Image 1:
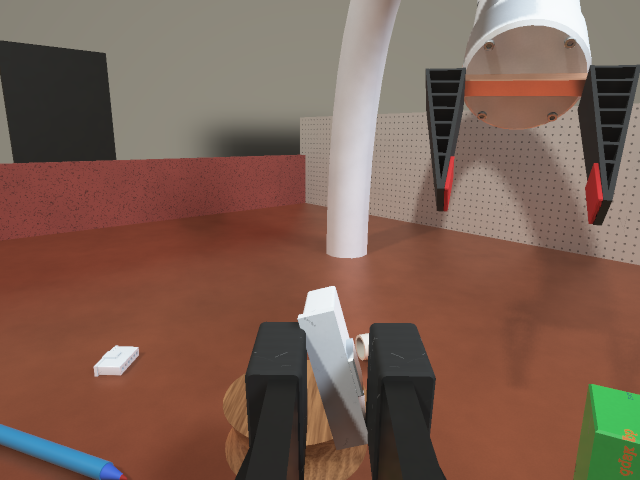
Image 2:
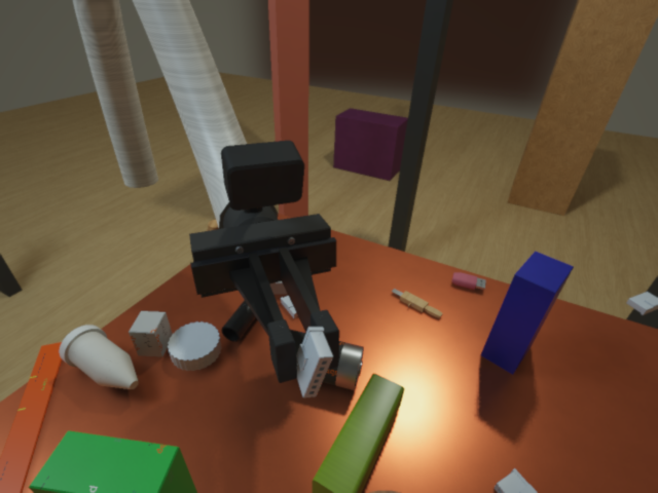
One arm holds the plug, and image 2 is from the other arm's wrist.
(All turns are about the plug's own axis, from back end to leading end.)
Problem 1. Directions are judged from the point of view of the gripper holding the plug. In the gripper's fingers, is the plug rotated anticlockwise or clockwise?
Anticlockwise
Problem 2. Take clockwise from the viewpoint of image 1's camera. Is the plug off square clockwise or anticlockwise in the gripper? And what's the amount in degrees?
15.3° anticlockwise
